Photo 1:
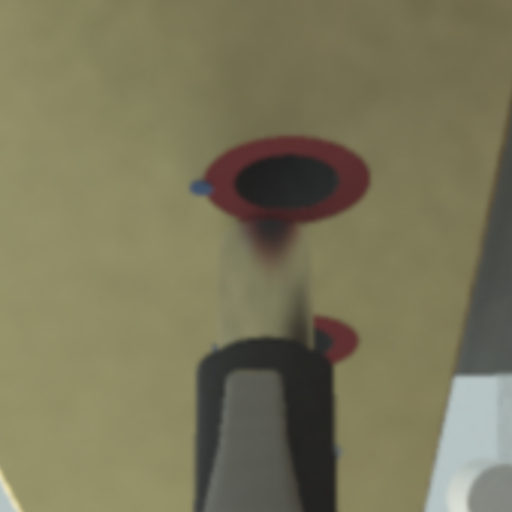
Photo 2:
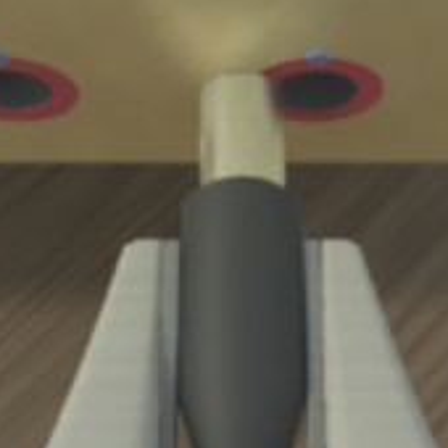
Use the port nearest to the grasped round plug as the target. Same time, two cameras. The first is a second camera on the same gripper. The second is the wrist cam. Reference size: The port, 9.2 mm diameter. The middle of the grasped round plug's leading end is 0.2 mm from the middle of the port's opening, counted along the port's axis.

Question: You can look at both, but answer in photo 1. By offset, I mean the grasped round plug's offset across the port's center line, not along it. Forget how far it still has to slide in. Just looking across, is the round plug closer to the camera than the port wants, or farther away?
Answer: farther away
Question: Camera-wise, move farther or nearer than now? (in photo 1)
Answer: Nearer
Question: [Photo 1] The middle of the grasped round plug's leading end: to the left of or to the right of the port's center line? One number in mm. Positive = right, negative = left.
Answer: -2.0
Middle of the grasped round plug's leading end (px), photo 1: x=265, y=230
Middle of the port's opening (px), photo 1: x=286, y=182
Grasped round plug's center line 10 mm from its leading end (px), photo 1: x=265, y=329
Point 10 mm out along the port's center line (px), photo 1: x=290, y=285
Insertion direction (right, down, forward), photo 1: [-0.03, -0.89, 0.46]
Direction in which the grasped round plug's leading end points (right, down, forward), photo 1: [0.00, -0.89, 0.46]
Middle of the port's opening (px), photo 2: x=315, y=91
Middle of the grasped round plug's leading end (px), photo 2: x=242, y=83
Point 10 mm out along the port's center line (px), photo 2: x=317, y=177
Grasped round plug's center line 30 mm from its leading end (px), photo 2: x=242, y=361
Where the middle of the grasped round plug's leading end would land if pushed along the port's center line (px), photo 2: x=242, y=81
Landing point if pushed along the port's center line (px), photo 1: x=265, y=228
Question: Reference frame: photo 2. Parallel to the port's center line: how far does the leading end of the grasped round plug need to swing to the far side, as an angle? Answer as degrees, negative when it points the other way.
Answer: -1
